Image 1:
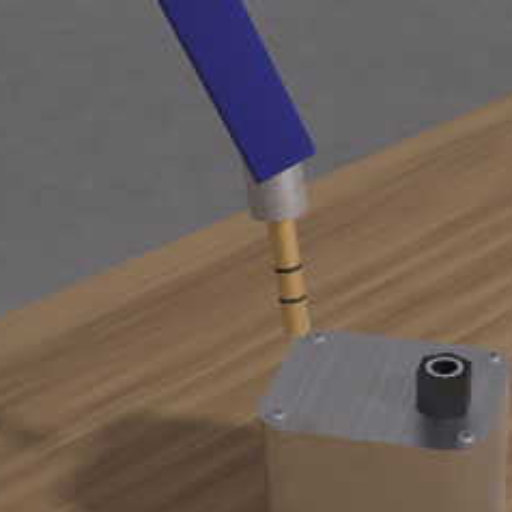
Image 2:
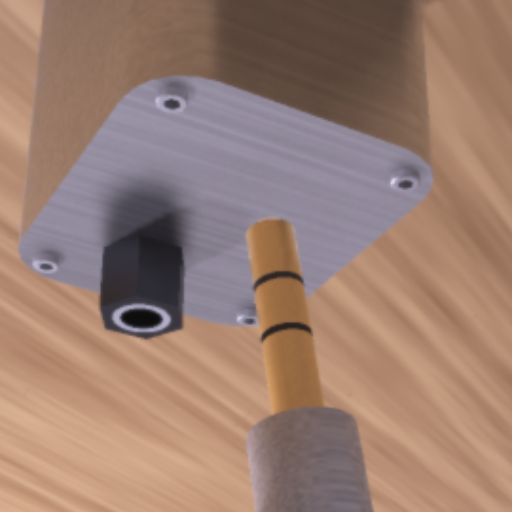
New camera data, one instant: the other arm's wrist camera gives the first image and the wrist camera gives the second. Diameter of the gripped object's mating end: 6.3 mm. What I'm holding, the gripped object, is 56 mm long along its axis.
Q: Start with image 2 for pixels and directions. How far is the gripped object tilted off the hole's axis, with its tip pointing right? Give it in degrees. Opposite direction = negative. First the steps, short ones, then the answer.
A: Tip at [269, 227]
30 mm back along its center line: [301, 433]
If it were straight, that would be at [268, 441]
The difference has a component of 31.9 px right
At about 8.43 px/mm, that's 31.9 / 8.43 = 3.8 mm
Its tail end leans asin(3.8 / 30) = 7° that way, so its tip points left
So: -7
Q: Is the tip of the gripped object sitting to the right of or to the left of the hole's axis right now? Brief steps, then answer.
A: Tip at [269, 227], hole at [141, 318]
Gap along the axis ≈ 3.5 mm
Pushed straight in, it lands at [269, 204]
Its miss has a component of 123.6 px right
Scale that way ≈ 7.08 px/mm
Offset = 123.6 / 7.08 = 17.5 mm
So: right
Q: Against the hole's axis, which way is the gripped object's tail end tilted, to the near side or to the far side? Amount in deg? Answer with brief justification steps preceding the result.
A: If it were straight, the gripped object would be seen about 57° from end-on
It's seen about 54° from end-on
Its tail end leans 57 - 54 = 3° to the near side, so its tip points to the far side
So: near side, 3°
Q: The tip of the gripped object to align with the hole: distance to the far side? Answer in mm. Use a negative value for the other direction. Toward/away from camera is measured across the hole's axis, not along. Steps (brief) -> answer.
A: Image 2: tip at [269, 227], hole at [141, 318]
Image 1: tip at [297, 333], hole at [444, 367]
Let g be the gap along the axis, d the offset away from image 2's camera, and s the offset to the right in image 2
s ≈ 17.5 mm
In image 2 it looks -12.6 mm out along the axis: 0.88 g + 0.48 d - 0.02 s = -12.6
In image 1 it looks -35.4 mm across the axis (right is positive): 0.97 d - 0.25 s = -35.4
Solving: g = 3.5 mm, d = -32.0 mm
So: 32.0
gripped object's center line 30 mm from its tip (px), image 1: [279, 211]
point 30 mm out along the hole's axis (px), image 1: [445, 250]
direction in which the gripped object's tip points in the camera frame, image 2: [-0.13, -0.87, 0.48]
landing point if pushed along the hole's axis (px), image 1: [298, 346]
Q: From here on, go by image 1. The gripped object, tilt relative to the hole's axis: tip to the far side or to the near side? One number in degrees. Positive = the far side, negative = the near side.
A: -6
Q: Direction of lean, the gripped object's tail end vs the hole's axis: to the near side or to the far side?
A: far side
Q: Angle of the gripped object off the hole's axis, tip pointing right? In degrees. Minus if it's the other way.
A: 5
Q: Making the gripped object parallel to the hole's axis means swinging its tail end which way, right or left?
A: right
